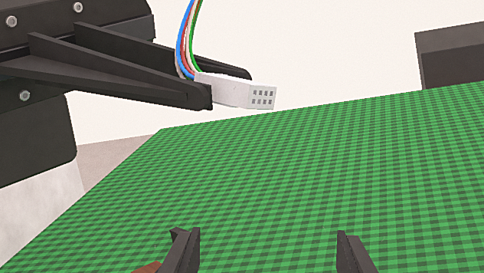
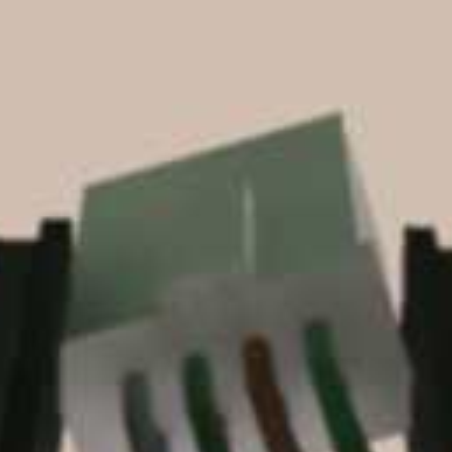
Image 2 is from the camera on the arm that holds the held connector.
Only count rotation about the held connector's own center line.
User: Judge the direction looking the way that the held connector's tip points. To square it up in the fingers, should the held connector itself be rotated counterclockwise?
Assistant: no
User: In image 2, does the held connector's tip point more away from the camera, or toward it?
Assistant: away
